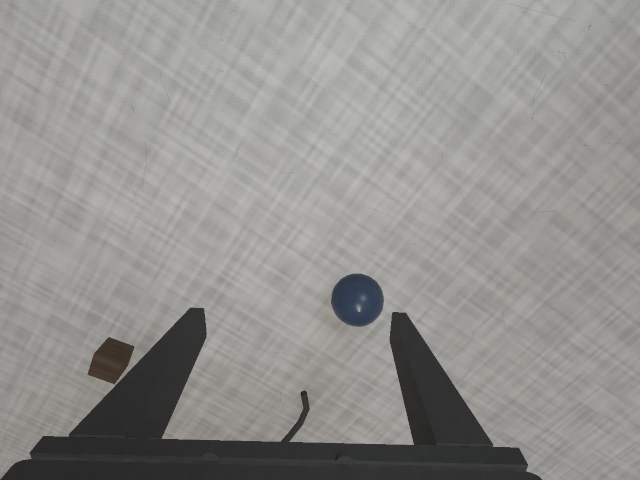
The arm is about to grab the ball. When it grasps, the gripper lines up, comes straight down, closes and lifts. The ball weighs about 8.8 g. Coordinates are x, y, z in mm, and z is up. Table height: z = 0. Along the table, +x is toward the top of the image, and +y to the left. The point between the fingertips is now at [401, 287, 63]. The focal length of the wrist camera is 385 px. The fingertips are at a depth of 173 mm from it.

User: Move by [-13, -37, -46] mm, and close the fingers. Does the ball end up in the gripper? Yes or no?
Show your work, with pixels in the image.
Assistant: Open fingertips: [296, 296] and [441, 299]
Their height above the table: 17 mm
Way in: clear.
The fingers overlap it by 13 mm from their tips.
Width at the pads: 29 mm
Once gripped, the pads press on it about 10° from head-on.
Weight: about 8.8 g
Center of mass: [357, 299], 3 mm horizontally from the middle of where it's gripped
The pads can hold that.
Answer: Yes
